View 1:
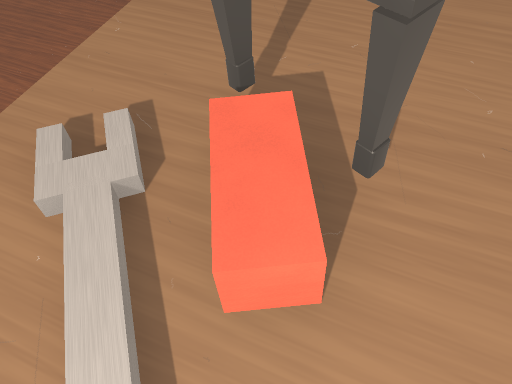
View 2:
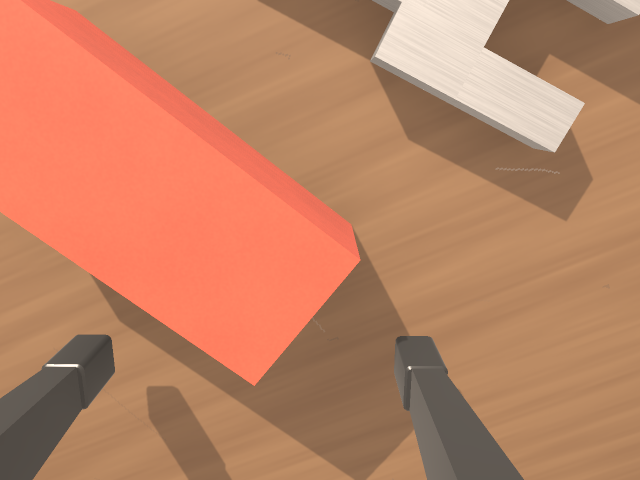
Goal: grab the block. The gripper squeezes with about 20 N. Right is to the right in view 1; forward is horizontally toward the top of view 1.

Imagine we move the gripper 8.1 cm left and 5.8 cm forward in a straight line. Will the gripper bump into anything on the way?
Yes
